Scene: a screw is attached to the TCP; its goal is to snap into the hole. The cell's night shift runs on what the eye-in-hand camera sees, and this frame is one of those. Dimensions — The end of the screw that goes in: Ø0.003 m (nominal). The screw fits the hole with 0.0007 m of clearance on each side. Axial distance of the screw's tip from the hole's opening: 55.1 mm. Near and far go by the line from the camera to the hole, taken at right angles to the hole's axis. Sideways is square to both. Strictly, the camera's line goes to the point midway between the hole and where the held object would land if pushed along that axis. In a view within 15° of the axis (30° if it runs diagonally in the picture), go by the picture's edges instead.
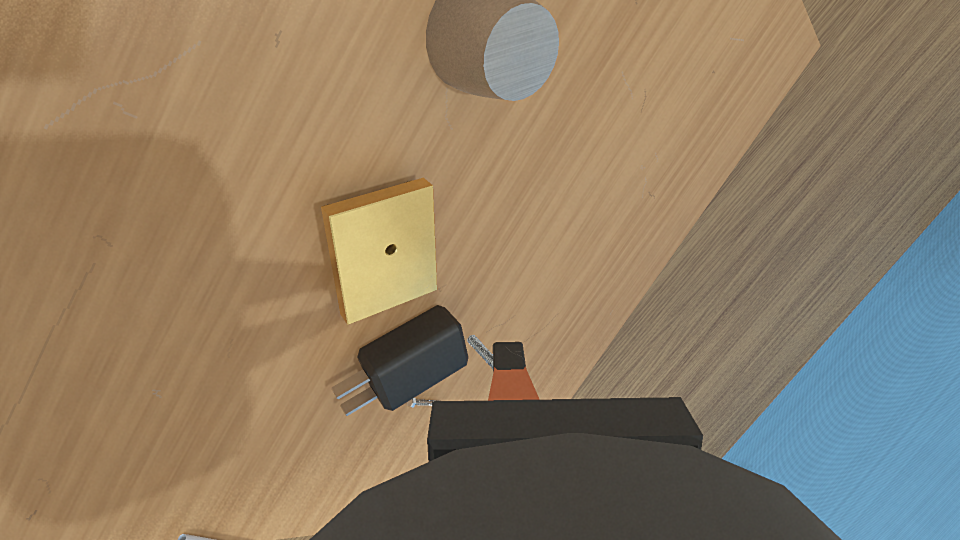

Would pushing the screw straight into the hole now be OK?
Yes. It's lined up and straight, so guide it straight in.

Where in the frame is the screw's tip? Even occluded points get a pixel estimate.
(470, 338)

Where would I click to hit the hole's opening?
(391, 250)

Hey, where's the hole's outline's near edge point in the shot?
(388, 246)

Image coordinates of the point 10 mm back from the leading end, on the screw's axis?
(489, 358)

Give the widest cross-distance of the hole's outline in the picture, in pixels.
12 px

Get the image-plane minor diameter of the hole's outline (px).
9 px

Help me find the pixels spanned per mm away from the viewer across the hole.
2.1

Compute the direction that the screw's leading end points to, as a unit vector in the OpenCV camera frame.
[-0.55, -0.51, 0.66]

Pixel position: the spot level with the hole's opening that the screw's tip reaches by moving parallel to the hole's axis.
(389, 250)

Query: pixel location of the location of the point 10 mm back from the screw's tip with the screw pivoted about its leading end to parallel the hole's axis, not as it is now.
(489, 358)
